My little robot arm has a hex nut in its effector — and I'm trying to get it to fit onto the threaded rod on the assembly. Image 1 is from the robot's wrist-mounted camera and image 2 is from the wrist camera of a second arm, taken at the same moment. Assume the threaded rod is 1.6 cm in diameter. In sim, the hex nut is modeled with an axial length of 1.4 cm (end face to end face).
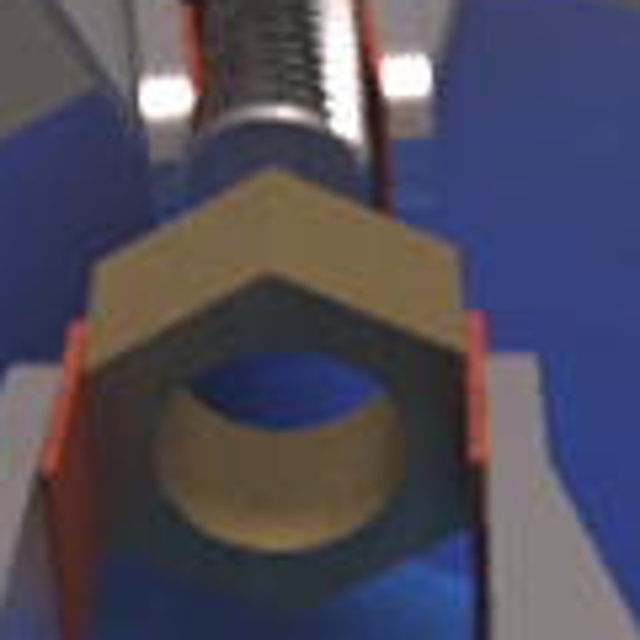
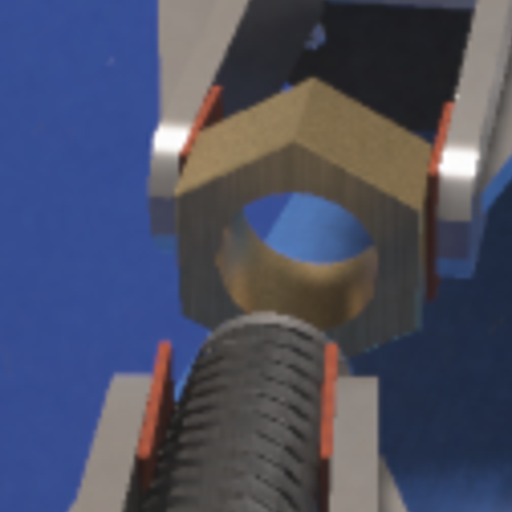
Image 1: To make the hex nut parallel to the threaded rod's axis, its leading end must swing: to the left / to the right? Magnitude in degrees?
right, 2°

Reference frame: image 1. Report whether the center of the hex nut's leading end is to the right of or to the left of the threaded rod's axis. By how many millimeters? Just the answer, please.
right, 1.7 mm

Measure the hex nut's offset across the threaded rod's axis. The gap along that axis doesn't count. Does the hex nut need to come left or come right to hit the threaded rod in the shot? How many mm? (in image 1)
Left, 1.7 mm
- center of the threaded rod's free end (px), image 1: (274, 193)
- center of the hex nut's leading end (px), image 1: (282, 338)
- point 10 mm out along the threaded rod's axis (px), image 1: (267, 261)
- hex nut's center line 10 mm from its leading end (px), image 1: (281, 420)
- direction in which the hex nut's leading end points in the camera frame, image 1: [-0.08, -0.49, 0.87]
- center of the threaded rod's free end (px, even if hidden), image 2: (275, 379)
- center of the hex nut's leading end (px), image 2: (298, 264)
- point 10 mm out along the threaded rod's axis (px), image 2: (295, 320)
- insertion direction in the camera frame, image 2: [-0.13, 0.48, -0.87]
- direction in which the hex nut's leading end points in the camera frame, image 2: [-0.08, 0.49, -0.87]
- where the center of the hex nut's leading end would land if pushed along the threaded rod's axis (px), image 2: (257, 378)
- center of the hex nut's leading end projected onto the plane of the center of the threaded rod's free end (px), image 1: (295, 193)
